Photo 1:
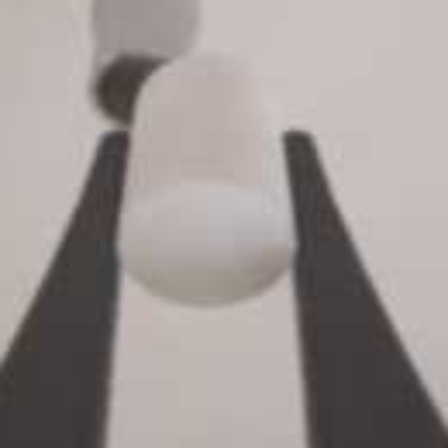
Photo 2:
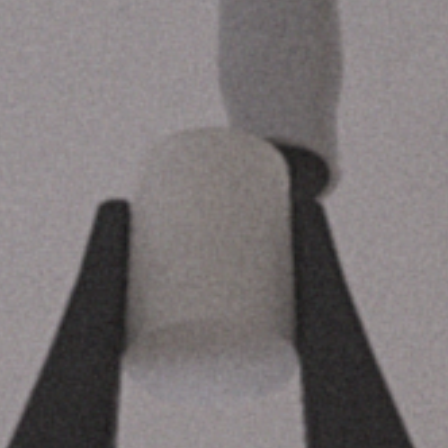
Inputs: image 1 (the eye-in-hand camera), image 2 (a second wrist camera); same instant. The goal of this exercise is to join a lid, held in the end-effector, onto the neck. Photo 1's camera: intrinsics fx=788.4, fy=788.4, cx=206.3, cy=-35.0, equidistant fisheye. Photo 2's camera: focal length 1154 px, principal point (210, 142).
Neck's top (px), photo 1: (138, 93)
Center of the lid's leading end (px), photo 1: (206, 113)
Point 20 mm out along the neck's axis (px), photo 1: (130, 184)
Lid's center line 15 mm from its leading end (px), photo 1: (206, 176)
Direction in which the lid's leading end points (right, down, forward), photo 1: [0.00, -0.39, 0.92]
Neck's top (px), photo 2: (284, 177)
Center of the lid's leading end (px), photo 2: (210, 175)
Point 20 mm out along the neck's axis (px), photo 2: (288, 292)
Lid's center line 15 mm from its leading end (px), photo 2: (210, 266)
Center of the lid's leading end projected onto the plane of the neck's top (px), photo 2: (211, 164)
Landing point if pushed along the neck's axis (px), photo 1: (206, 105)

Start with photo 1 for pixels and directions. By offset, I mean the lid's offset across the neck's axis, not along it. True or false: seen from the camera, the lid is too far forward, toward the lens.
False

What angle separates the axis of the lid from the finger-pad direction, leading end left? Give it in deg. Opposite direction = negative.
0

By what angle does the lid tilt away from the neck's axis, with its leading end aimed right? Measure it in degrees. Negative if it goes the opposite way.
1

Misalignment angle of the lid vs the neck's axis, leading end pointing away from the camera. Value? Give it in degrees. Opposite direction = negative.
4

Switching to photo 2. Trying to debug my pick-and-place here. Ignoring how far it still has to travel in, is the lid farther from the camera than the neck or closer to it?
Closer

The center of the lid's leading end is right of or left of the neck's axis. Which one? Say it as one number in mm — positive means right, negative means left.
-10.2

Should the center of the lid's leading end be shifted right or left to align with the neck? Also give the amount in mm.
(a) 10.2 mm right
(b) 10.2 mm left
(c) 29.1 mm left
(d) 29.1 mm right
a
